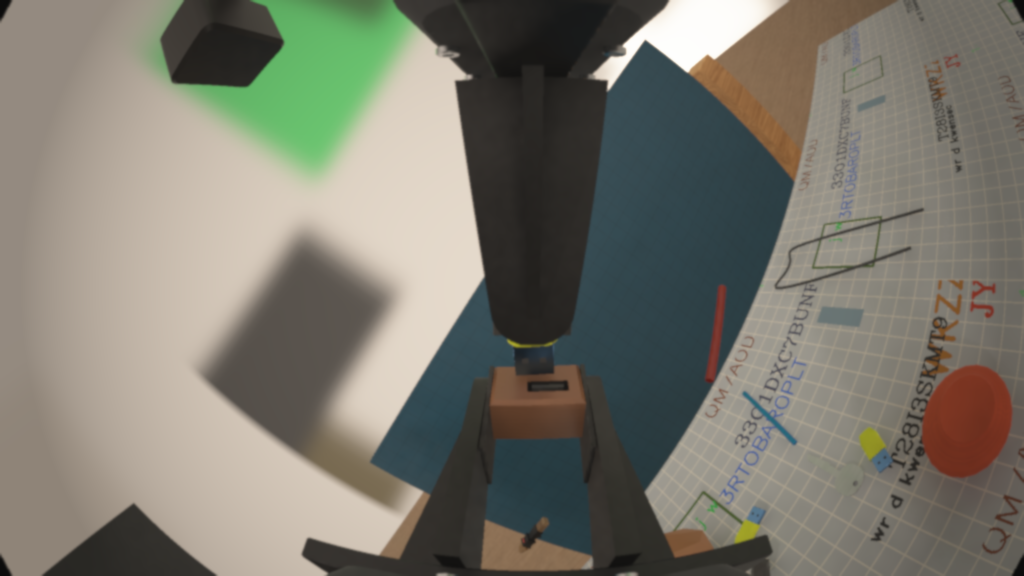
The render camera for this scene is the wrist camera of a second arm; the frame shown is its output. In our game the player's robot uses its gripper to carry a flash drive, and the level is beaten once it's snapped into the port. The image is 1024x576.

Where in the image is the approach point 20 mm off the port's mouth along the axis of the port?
(548, 329)
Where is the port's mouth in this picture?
(547, 386)
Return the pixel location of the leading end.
(535, 370)
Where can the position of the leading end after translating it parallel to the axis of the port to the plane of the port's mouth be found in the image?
(535, 375)
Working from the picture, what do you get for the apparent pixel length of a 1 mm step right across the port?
3.3
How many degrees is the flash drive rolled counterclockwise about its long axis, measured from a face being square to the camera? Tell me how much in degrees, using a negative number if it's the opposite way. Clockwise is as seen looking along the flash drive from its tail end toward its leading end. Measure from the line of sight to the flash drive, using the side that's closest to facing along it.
-1
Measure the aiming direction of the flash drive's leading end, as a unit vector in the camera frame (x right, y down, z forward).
[0.08, 0.91, 0.41]
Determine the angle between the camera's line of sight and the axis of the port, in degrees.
50°
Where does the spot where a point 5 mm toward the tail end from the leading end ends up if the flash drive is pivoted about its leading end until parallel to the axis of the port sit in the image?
(534, 357)
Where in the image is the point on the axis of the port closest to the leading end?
(548, 381)
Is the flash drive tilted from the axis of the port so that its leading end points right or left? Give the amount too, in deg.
right, 2°
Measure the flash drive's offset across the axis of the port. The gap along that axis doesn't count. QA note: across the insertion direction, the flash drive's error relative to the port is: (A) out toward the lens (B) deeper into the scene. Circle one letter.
B
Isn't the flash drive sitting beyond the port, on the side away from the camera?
Yes
